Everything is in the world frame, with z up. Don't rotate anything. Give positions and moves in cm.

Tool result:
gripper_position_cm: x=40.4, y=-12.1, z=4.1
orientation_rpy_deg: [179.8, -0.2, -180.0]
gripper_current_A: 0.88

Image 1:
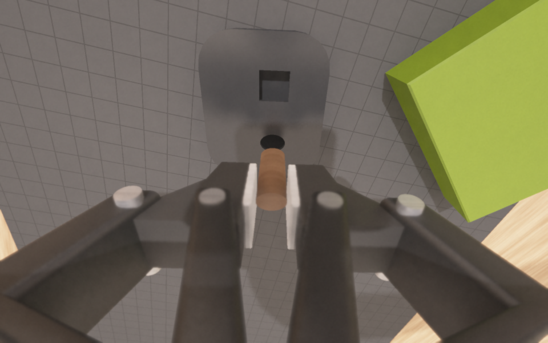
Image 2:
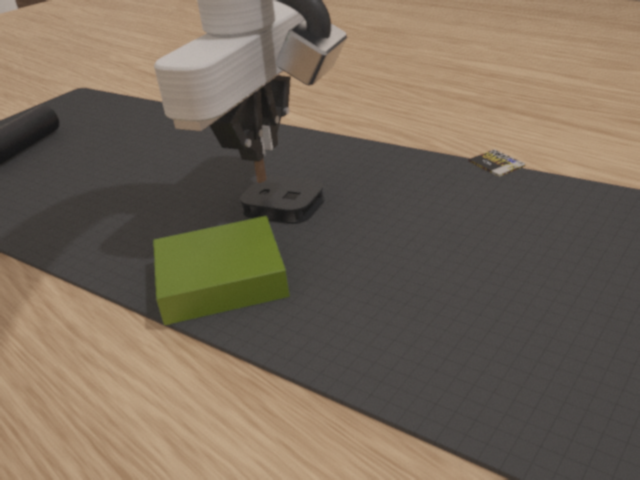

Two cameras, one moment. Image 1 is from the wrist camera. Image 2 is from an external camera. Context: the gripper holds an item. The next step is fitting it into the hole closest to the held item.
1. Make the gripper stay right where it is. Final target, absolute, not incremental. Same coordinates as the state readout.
x=40.4, y=-12.1, z=4.1
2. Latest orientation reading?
[179.8, -0.2, -180.0]
